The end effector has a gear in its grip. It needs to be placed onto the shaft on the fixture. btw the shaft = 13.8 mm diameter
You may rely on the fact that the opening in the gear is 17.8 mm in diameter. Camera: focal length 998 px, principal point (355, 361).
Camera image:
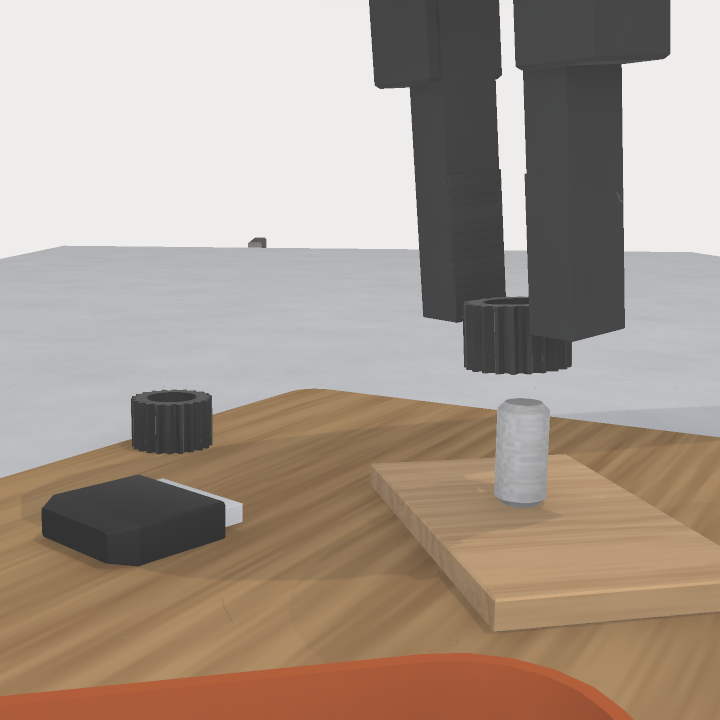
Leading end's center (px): (517, 365)
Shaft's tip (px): (523, 401)
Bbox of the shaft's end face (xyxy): [505, 398, 542, 405]
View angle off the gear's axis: 81°
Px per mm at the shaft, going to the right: 3.8
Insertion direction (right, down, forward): [-0.01, 0.99, 0.16]
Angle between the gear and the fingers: 5°
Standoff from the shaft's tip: 9.3 mm
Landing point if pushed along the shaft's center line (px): (516, 400)
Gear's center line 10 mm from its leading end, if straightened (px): (519, 328)
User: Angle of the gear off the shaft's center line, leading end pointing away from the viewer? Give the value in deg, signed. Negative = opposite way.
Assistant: 0
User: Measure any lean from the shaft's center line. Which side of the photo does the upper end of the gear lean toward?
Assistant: The left.
